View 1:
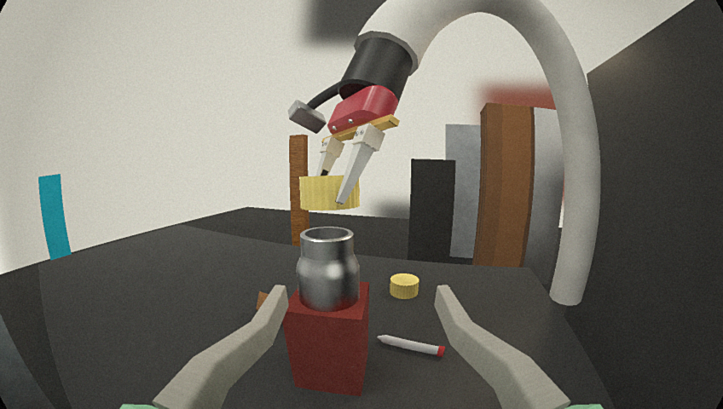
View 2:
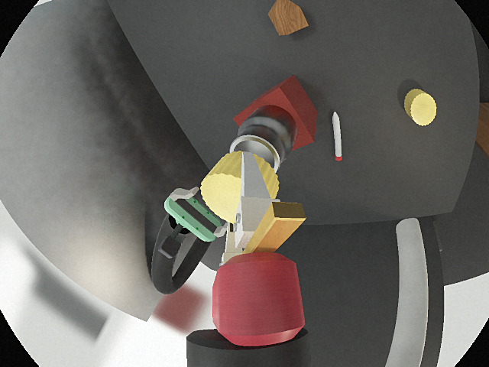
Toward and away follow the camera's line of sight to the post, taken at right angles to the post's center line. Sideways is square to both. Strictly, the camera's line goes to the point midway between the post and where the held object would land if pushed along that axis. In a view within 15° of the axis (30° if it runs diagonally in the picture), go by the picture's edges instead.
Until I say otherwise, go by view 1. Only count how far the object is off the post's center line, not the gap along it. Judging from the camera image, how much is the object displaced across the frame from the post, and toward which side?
3.9 mm toward the right

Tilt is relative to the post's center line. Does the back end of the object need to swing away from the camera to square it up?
No

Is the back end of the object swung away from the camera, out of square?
Yes
